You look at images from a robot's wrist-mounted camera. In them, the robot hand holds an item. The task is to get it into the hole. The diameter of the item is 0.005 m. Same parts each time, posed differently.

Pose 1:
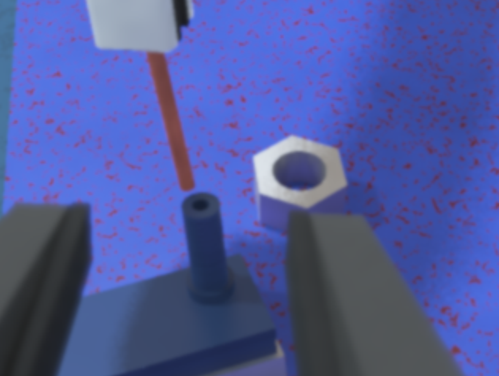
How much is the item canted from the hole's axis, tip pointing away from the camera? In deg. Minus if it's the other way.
2
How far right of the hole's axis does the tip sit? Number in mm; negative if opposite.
-3
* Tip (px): [187, 186]
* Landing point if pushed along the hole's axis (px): [188, 191]
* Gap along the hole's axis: 2 mm

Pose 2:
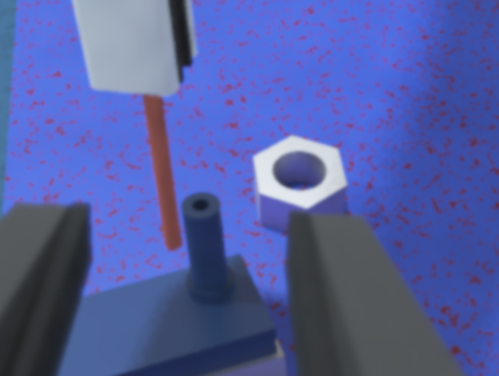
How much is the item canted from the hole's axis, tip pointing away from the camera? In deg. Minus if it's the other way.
-2
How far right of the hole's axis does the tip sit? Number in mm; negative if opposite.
-9
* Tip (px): [173, 244]
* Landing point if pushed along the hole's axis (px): [175, 251]
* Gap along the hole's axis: 3 mm

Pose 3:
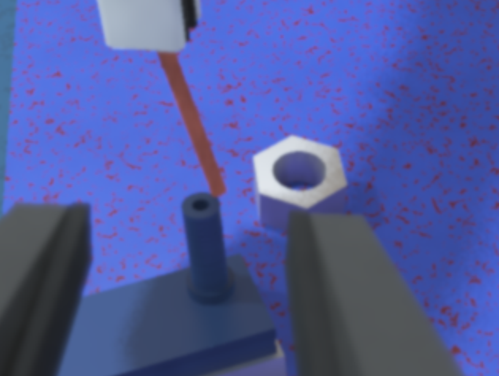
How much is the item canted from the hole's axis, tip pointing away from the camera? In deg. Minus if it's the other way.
-4
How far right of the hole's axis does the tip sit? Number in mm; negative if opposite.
6
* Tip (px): [219, 191]
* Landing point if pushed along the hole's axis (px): [219, 193]
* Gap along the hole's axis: 1 mm

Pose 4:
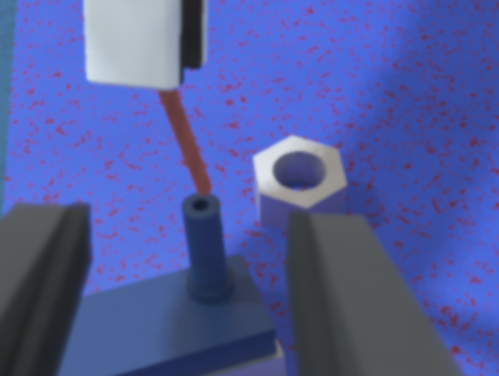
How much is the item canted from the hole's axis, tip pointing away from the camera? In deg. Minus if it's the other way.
17
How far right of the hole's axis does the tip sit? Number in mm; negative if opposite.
2
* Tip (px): [204, 188]
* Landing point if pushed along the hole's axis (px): [206, 203]
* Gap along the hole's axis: 6 mm

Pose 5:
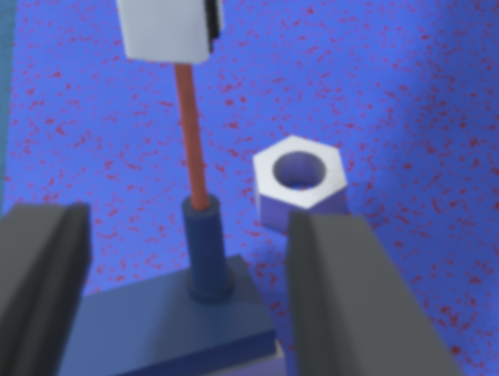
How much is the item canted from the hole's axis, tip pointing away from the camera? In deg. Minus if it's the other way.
0
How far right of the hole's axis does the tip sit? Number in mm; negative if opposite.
0
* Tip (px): [200, 204]
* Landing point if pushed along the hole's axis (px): [200, 204]
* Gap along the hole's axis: 0 mm

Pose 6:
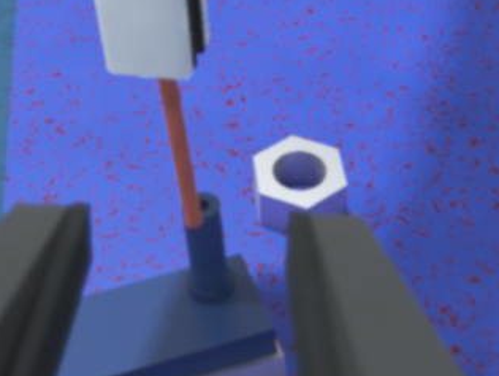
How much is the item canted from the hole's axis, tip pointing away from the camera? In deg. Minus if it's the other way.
-1
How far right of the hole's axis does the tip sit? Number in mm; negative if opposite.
-3
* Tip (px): [193, 221]
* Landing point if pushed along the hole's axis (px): [194, 226]
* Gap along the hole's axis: 2 mm
